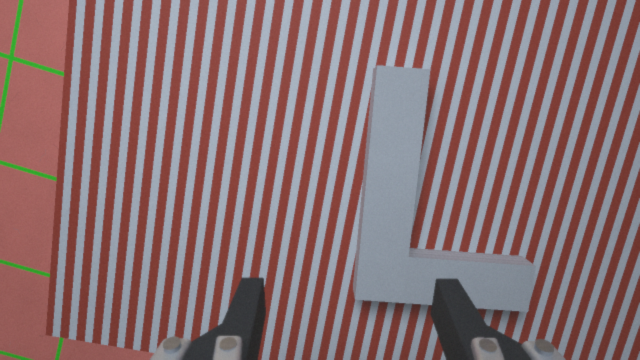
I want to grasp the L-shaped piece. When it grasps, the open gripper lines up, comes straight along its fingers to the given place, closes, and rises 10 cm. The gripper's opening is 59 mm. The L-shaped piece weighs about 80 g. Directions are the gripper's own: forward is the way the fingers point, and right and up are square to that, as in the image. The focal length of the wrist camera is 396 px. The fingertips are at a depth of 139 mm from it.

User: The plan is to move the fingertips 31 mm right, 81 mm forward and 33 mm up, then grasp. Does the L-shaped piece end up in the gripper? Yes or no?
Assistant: No
